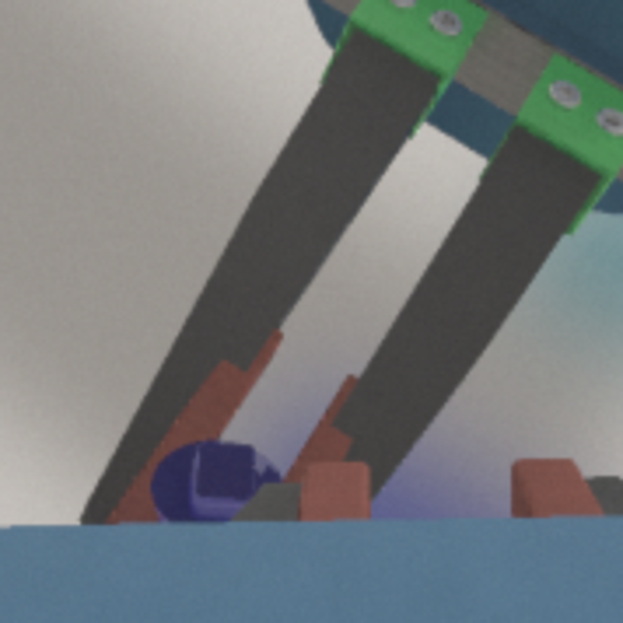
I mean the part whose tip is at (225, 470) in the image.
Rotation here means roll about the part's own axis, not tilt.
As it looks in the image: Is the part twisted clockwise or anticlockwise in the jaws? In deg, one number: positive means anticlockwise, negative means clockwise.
+28
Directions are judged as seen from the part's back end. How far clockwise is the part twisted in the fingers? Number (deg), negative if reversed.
+28
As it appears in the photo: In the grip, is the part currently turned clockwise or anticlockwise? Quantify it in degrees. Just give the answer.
Anticlockwise, 28°
